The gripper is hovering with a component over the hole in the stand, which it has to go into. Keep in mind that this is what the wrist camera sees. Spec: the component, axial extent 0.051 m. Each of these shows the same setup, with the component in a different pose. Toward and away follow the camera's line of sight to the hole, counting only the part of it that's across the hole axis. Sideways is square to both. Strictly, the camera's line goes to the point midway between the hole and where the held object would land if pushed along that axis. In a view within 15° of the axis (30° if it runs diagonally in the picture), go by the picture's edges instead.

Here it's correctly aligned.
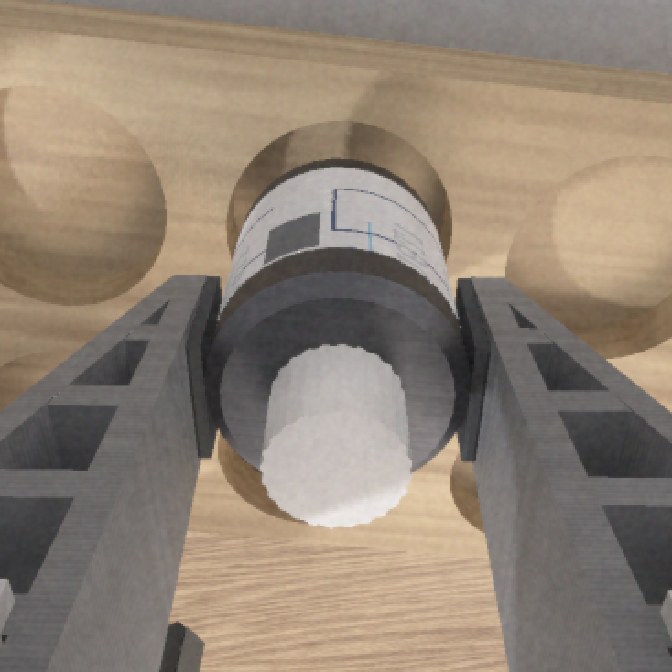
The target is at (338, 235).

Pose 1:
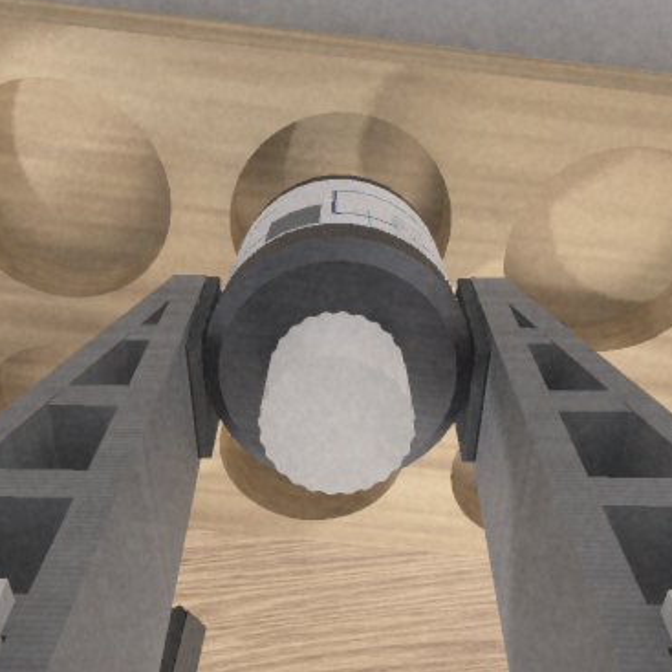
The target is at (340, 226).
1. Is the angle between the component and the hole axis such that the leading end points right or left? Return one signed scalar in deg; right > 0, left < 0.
0
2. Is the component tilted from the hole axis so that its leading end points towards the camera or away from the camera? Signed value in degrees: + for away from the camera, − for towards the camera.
7
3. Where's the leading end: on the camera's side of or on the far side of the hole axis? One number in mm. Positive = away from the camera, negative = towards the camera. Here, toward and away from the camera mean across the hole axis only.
4
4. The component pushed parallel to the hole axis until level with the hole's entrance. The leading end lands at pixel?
(338, 249)

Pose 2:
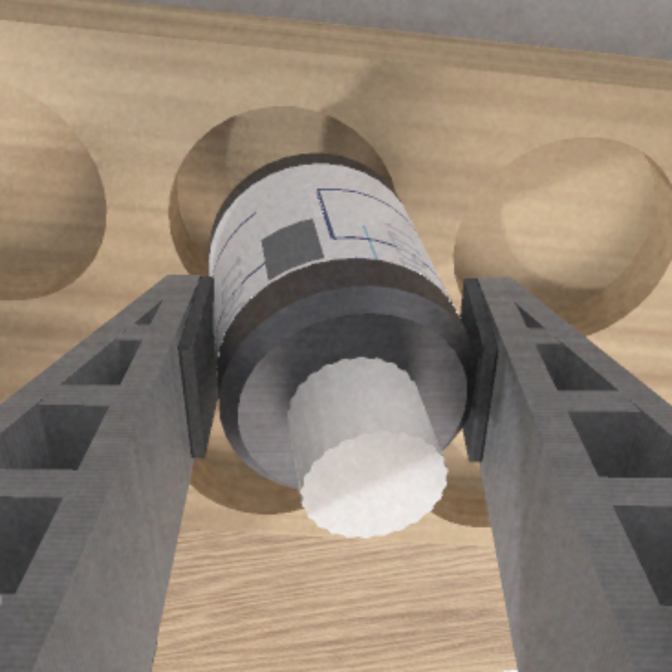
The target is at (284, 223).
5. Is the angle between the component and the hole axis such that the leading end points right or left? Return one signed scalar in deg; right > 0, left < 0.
-7
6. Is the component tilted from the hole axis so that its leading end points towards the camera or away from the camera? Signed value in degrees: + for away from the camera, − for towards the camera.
-3
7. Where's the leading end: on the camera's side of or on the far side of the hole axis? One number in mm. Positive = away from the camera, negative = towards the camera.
1
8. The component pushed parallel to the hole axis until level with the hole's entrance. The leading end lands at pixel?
(308, 228)

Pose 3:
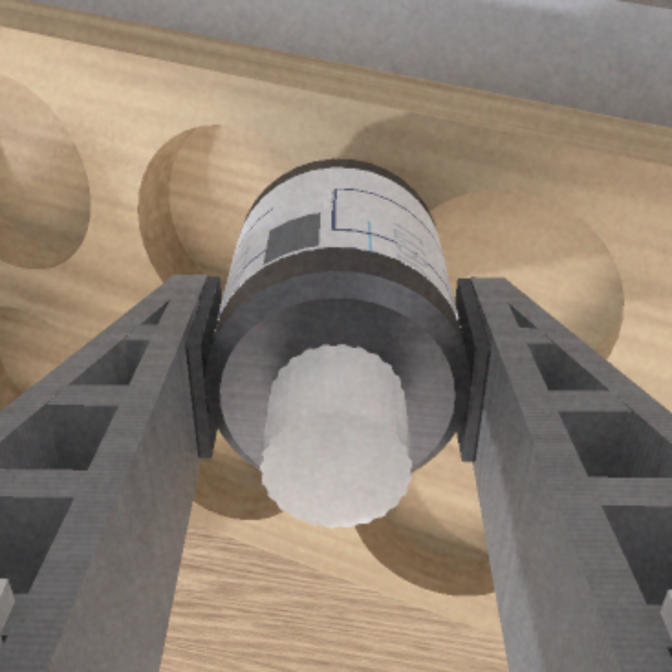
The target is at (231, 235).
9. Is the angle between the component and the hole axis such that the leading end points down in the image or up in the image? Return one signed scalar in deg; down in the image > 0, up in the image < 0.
-15
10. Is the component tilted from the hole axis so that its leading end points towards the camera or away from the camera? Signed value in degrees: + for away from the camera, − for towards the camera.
13
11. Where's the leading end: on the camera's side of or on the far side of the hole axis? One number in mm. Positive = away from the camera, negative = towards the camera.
-16
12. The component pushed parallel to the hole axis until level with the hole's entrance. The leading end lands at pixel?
(348, 241)

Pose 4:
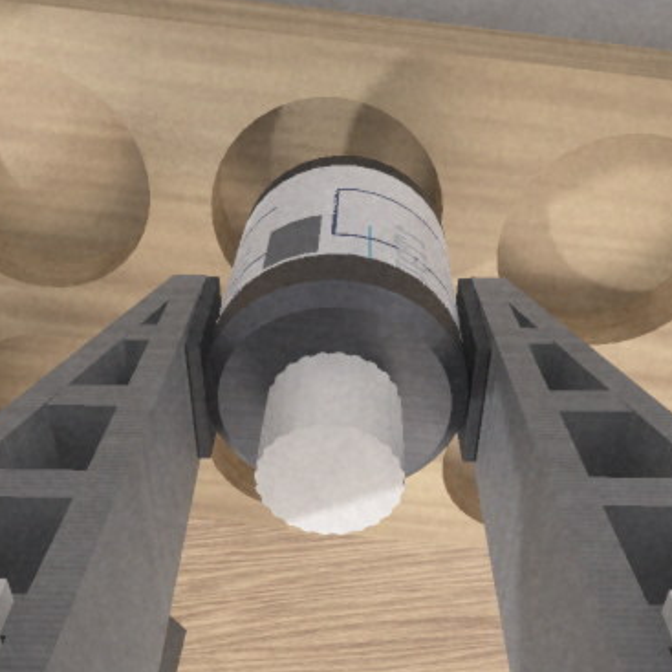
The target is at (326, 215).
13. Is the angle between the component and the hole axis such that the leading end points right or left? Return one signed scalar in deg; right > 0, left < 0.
1
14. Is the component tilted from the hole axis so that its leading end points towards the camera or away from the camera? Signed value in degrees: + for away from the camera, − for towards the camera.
-1
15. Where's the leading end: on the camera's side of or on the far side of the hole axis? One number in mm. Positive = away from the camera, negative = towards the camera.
3
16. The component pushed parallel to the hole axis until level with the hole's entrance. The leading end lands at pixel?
(344, 233)

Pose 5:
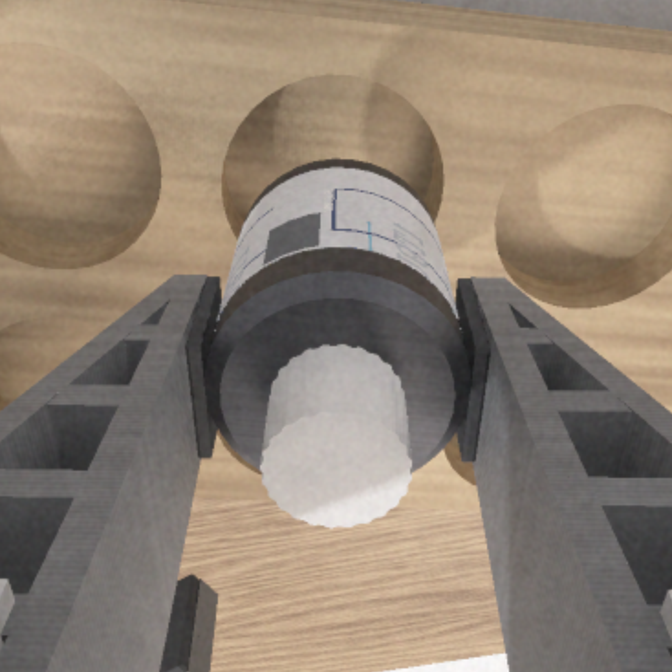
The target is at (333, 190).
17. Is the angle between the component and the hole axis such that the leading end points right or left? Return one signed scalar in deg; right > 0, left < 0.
4
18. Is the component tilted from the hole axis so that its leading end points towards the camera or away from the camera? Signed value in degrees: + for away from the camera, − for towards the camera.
1
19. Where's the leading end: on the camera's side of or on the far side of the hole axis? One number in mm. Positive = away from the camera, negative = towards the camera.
5
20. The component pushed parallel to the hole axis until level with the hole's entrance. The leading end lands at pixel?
(334, 220)

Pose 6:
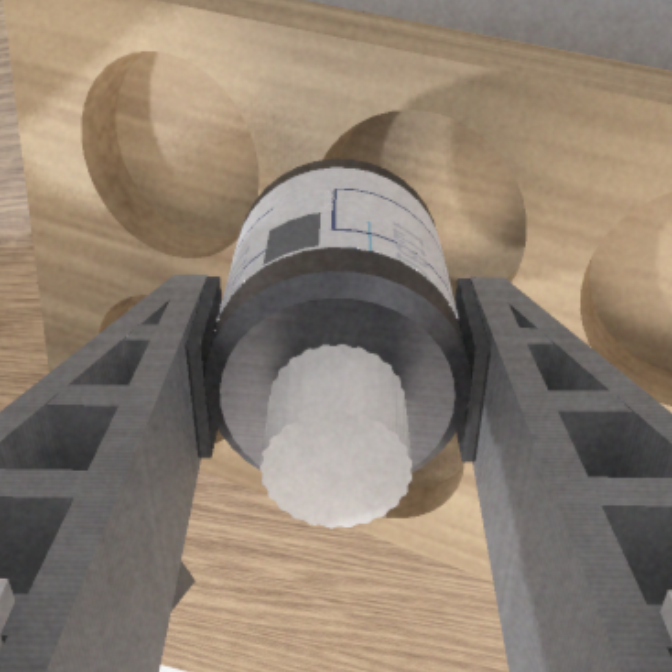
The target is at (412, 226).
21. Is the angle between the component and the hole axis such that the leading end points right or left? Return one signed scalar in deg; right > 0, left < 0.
-22
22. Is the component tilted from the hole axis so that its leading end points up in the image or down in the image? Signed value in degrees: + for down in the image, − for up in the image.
-1
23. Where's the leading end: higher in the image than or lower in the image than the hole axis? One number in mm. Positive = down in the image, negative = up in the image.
1
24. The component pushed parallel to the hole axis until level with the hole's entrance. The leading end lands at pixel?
(364, 226)

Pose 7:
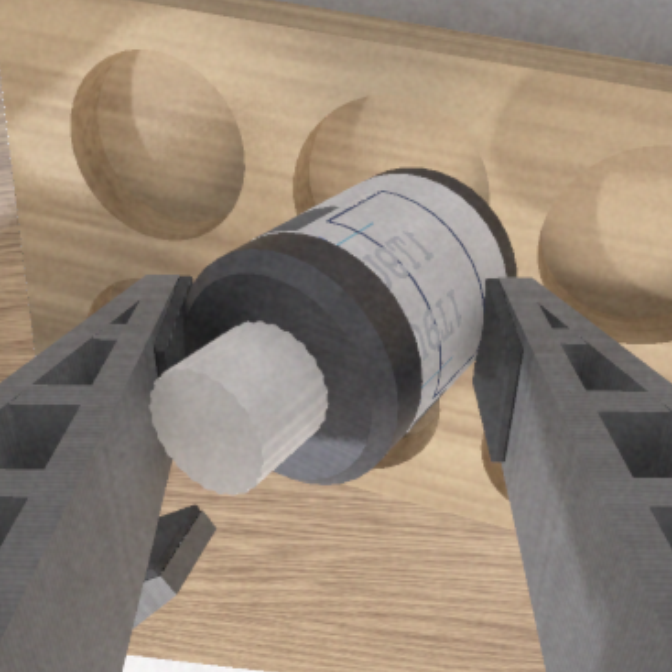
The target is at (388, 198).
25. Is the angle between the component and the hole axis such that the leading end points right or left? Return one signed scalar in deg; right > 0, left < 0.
15
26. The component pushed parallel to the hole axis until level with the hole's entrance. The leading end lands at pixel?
(450, 205)
